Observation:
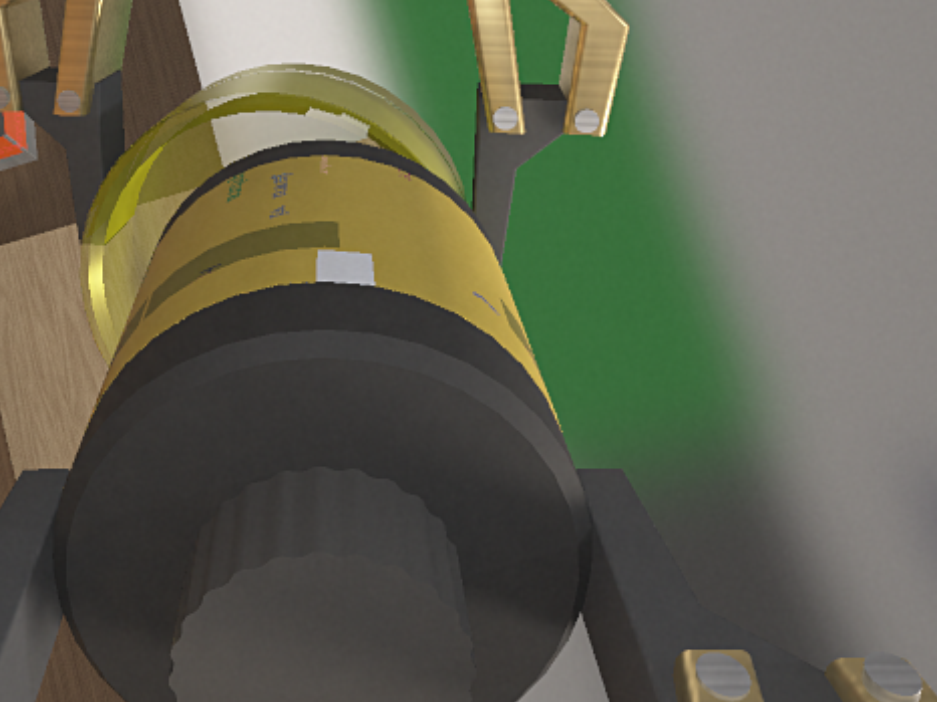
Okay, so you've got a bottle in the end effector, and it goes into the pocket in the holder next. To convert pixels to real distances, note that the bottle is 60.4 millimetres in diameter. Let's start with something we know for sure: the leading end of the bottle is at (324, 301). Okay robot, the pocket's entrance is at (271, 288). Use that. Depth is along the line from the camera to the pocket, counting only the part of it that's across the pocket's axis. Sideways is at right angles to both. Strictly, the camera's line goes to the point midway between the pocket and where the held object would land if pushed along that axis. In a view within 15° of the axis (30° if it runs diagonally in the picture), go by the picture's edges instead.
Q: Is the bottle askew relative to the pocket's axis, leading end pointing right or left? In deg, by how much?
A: left, 9°
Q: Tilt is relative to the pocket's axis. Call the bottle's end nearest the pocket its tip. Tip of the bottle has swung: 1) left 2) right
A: 1
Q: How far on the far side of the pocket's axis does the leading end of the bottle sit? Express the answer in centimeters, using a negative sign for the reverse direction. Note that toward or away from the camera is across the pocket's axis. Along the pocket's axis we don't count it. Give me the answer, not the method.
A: -0.88
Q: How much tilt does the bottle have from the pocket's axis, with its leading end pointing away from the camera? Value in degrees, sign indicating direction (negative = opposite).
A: -2
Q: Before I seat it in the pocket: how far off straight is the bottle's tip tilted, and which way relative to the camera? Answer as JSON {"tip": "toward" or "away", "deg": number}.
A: {"tip": "toward", "deg": 2}
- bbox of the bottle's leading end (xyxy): [160, 148, 488, 440]
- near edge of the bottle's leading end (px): (383, 157)
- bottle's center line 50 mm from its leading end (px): (323, 507)
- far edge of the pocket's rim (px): (215, 436)
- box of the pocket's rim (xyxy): [99, 114, 451, 450]
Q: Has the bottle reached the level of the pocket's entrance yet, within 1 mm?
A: no
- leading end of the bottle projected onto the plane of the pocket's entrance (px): (335, 267)
